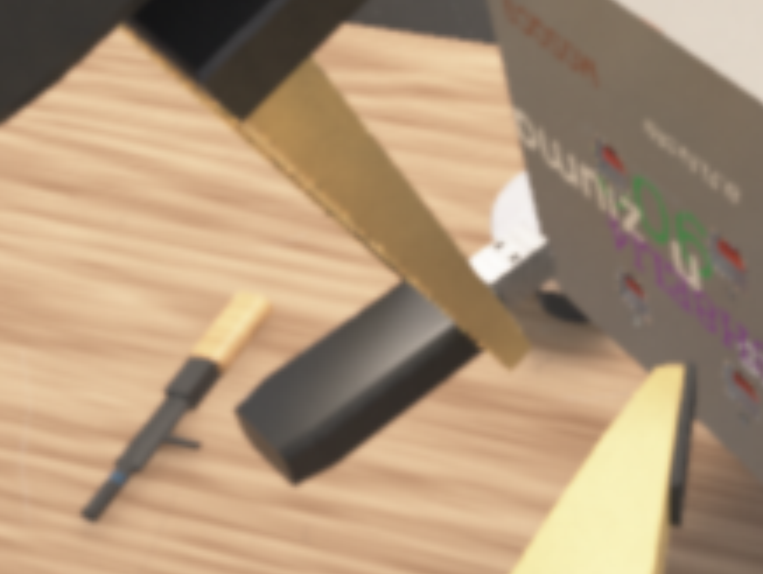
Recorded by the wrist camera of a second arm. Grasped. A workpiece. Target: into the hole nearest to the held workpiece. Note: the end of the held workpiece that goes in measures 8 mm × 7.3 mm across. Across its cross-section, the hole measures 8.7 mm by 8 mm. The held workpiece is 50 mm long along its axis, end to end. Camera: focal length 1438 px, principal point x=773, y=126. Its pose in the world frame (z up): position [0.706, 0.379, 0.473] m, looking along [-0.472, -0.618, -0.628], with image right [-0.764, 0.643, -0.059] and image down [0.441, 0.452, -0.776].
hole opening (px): x=610, y=164
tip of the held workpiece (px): x=538, y=246
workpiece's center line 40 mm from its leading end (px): x=323, y=404
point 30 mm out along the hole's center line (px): x=444, y=256
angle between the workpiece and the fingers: 71°
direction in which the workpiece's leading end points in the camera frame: [0.67, -0.51, 0.54]
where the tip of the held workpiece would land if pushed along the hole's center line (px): x=617, y=201
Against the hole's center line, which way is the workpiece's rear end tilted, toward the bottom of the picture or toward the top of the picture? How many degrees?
down, 6°
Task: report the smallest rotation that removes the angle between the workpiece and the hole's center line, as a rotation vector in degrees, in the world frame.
[0, -1, -8]
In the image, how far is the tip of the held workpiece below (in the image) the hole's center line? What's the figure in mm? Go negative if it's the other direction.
+6
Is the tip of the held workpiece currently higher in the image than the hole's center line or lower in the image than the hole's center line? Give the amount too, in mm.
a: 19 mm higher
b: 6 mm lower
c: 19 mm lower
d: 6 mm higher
b
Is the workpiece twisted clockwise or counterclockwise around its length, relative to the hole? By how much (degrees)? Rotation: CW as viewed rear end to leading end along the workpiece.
Hard to tell from this view: probably between 12° clockwise and 20° counterclockwise. A closer look or another angle would help.
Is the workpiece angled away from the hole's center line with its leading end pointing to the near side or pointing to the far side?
far side
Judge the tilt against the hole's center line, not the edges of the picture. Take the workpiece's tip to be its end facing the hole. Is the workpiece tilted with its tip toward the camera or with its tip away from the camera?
It's tilted 5° with its tip away from the camera.
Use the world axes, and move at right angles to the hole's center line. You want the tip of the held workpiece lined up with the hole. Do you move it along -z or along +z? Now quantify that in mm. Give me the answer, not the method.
+z, 8 mm
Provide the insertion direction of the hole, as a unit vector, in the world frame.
[-1.00, 0.00, 0.00]
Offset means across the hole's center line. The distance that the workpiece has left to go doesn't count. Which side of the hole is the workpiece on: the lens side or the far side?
the far side
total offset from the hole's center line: 8 mm
